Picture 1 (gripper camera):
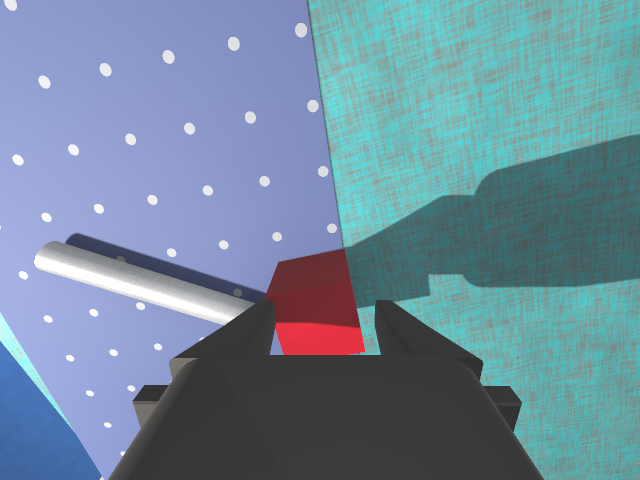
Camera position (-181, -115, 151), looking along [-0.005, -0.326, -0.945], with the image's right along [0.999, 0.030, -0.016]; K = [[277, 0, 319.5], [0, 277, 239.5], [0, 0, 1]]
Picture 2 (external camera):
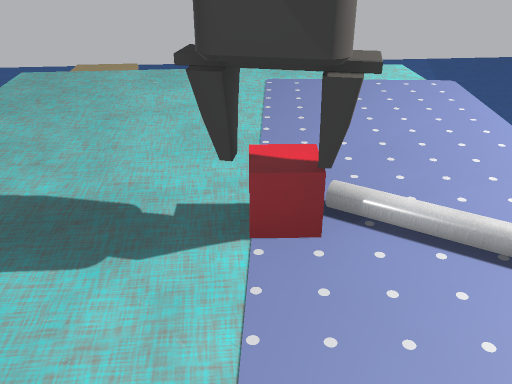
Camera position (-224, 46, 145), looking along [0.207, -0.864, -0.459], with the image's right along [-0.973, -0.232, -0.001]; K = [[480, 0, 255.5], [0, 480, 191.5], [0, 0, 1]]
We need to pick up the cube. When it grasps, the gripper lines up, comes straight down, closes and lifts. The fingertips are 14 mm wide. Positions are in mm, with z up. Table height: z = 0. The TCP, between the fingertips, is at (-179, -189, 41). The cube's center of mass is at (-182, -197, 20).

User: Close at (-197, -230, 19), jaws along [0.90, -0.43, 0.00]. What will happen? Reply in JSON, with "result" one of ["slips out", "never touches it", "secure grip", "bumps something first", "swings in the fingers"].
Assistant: {"result": "slips out"}

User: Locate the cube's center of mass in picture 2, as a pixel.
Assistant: (284, 189)
